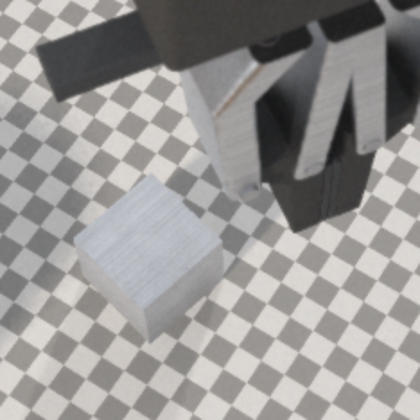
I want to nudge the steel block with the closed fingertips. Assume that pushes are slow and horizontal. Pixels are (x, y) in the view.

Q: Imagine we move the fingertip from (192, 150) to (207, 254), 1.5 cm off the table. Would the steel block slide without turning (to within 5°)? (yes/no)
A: no
